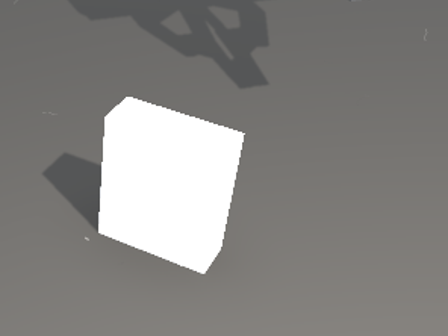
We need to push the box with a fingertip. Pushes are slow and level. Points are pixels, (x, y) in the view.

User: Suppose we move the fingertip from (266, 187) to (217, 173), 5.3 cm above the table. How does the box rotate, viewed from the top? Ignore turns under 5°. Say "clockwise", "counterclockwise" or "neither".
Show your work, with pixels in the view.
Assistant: In the view, it goes mostly left.
The center of mass is at (166, 186). Projected to the push's height, it's at (169, 159).
The push's line passes through the center of mass.
Pushing left, through the center of mass, slides it with almost no turn.
Answer: neither
